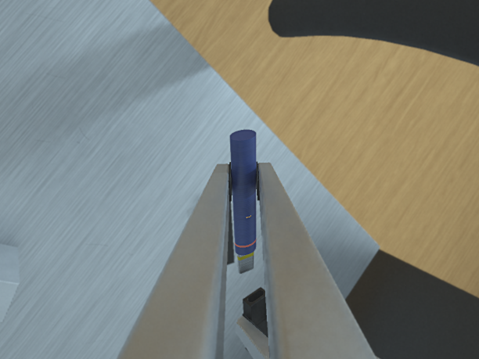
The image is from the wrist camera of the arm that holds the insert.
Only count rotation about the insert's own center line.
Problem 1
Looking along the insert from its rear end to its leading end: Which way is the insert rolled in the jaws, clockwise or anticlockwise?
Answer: anticlockwise
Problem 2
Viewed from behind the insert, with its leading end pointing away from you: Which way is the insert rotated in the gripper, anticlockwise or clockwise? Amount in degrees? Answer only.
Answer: 26° anticlockwise
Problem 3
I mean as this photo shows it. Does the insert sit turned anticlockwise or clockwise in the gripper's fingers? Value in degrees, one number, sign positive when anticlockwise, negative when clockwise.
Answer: 26
